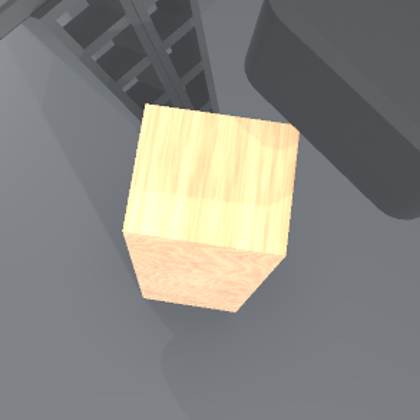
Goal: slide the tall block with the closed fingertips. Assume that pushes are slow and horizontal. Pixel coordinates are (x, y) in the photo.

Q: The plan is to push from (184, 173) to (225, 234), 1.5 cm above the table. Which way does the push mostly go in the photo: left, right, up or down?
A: down

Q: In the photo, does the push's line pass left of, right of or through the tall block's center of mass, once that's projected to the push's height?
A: Right of it

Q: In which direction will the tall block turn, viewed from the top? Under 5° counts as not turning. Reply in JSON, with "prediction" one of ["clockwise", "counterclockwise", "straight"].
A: {"prediction": "clockwise"}
